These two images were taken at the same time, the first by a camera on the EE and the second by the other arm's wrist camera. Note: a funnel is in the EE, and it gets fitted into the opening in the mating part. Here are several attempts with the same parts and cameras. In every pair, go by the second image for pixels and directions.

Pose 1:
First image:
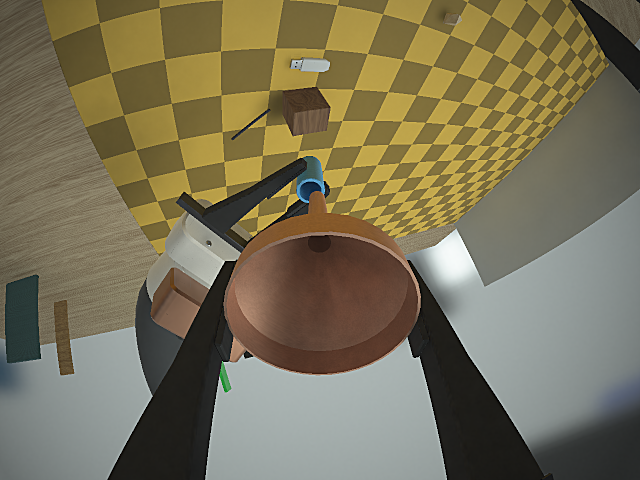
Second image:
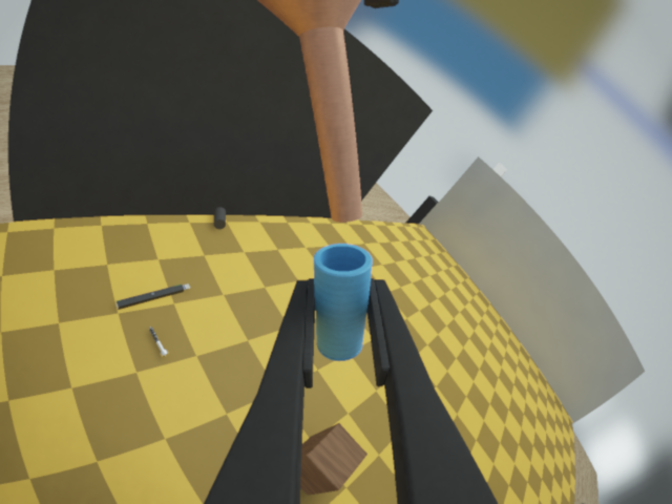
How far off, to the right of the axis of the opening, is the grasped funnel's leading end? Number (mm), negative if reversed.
0.8
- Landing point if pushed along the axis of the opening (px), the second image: [345, 251]
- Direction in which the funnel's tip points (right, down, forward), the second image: [0.14, 0.86, 0.49]

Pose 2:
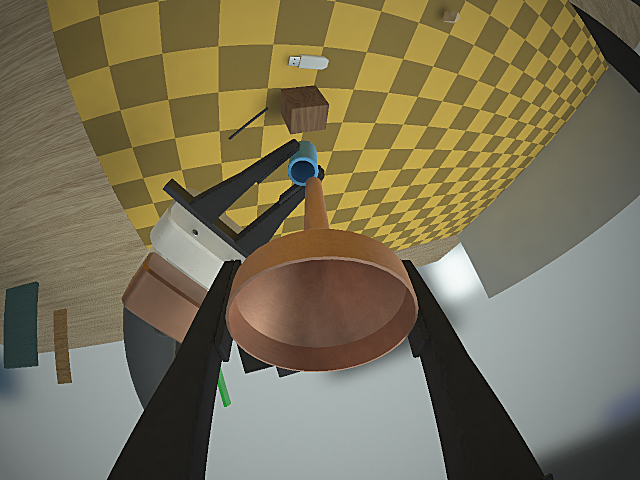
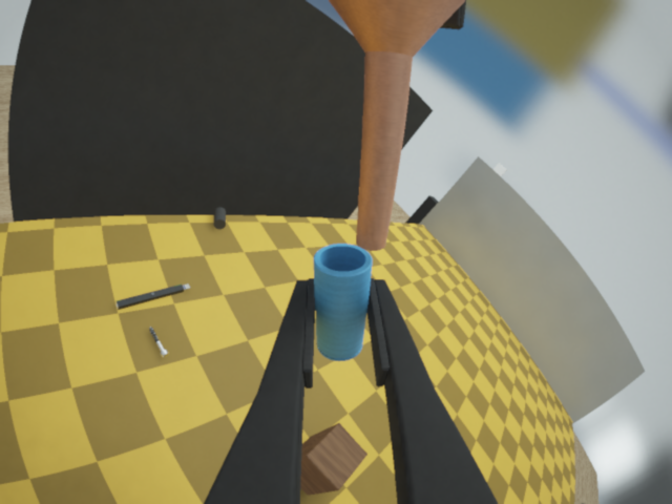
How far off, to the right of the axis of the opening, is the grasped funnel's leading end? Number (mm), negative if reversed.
7.6
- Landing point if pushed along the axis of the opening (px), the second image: [369, 256]
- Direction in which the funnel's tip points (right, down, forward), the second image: [-0.03, 0.82, 0.58]

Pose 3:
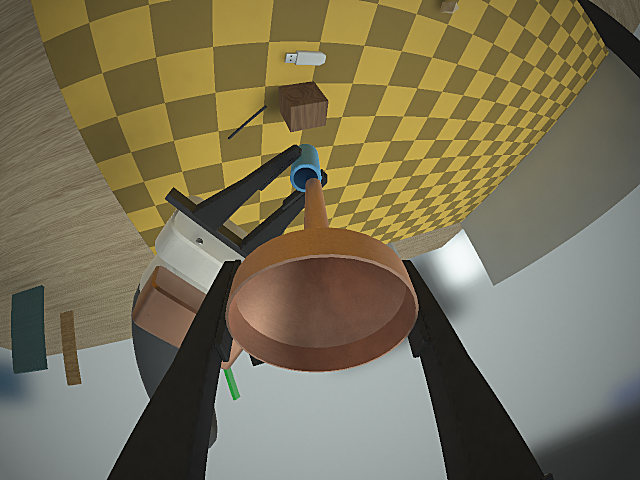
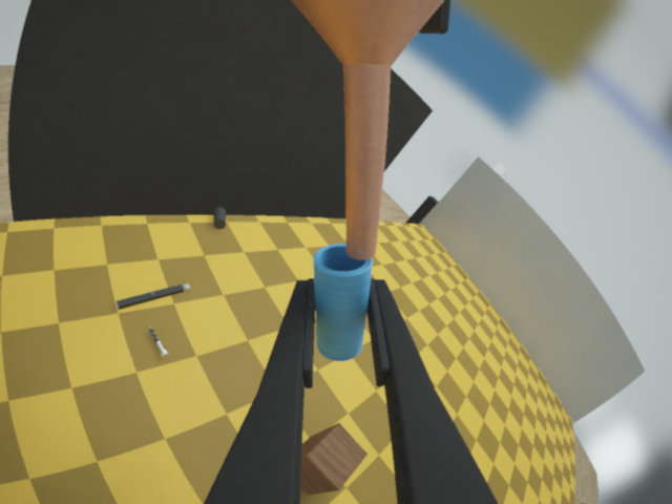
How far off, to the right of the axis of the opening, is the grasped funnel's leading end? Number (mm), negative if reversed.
5.1
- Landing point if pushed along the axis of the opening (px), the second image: [360, 256]
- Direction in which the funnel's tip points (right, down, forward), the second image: [0.02, 0.83, 0.56]

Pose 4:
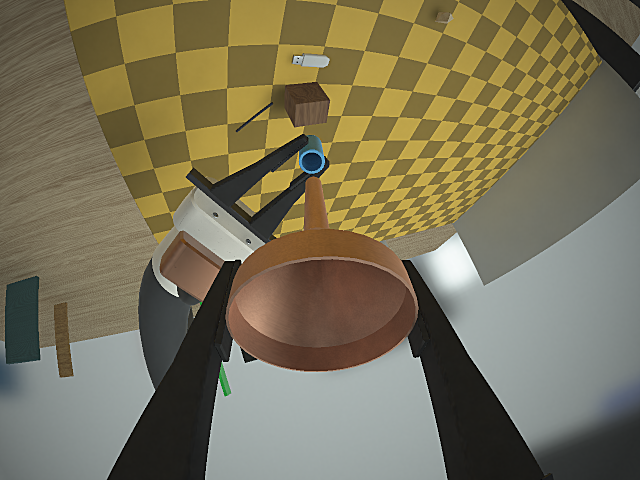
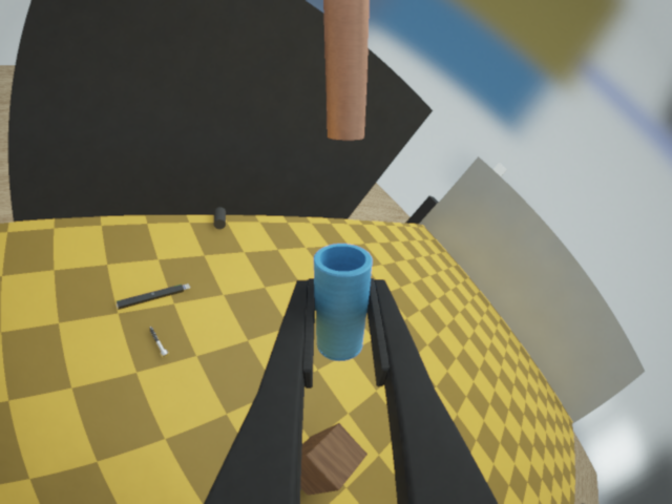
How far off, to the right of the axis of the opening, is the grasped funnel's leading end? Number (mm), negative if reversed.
0.0
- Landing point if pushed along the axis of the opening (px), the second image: [342, 257]
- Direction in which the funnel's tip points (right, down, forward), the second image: [0.01, 0.83, 0.56]

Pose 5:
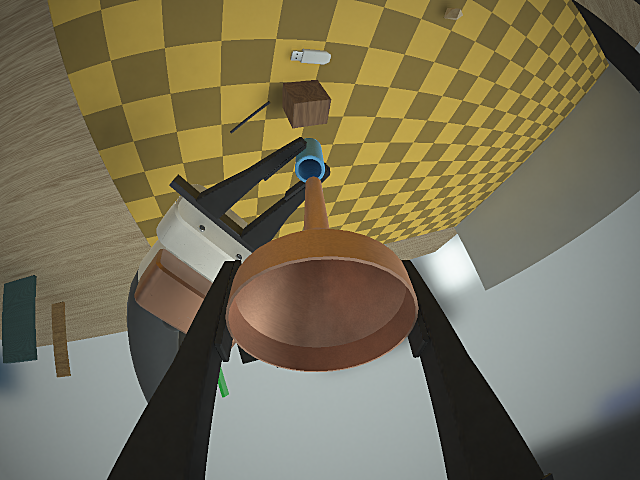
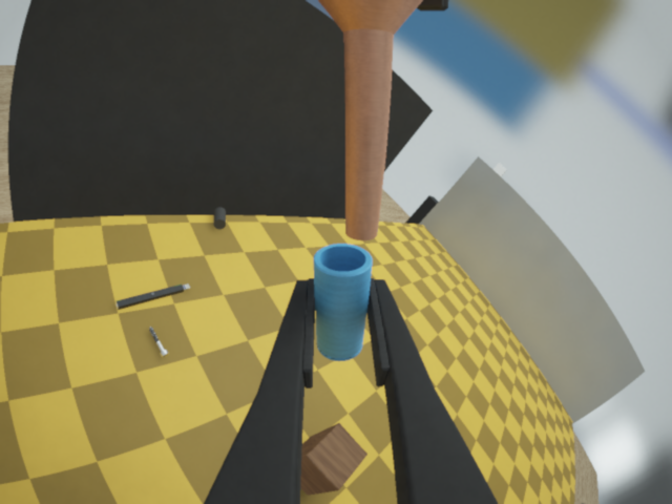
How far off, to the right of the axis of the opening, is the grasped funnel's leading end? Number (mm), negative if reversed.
4.7
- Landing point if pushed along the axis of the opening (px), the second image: [359, 261]
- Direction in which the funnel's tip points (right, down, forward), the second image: [0.00, 0.83, 0.56]

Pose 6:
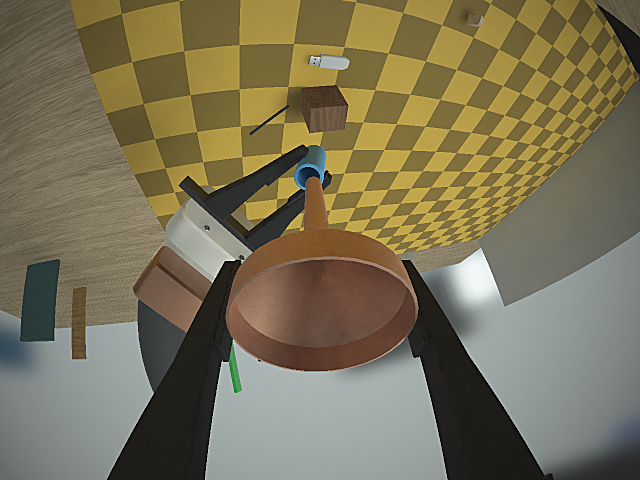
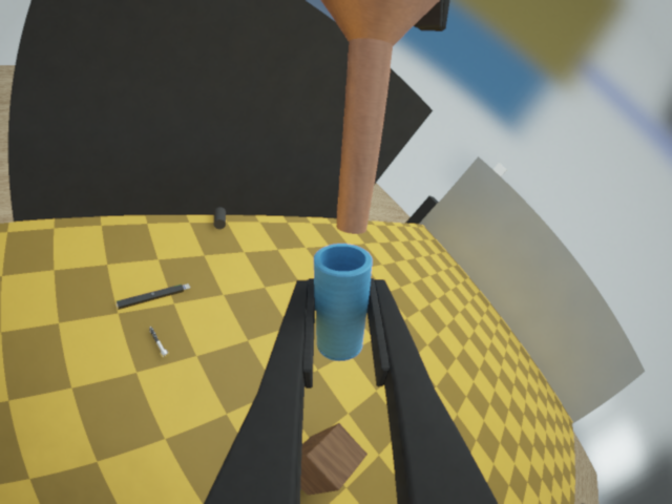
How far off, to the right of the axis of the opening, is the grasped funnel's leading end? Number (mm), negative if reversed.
2.1
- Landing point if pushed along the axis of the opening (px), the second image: [350, 252]
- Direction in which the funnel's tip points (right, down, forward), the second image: [-0.08, 0.87, 0.49]
